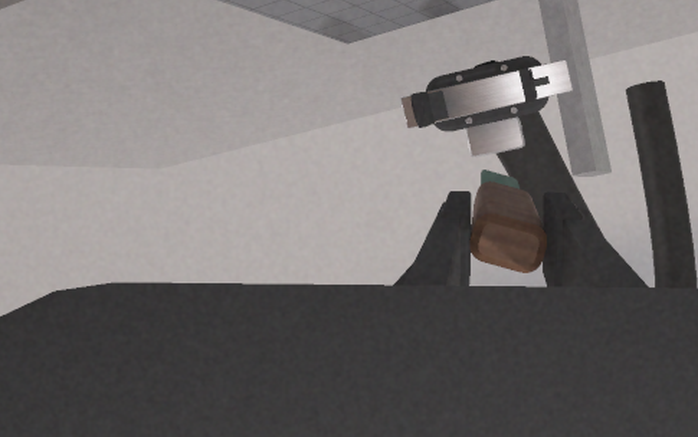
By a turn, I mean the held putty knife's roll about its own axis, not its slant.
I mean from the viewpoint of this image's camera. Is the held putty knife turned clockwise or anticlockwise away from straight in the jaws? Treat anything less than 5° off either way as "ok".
clockwise
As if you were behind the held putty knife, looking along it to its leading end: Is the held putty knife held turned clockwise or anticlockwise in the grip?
clockwise
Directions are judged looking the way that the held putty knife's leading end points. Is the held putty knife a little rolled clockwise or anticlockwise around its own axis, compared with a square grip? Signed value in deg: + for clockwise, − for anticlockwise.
15.2
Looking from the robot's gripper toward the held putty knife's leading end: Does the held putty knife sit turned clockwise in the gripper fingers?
yes
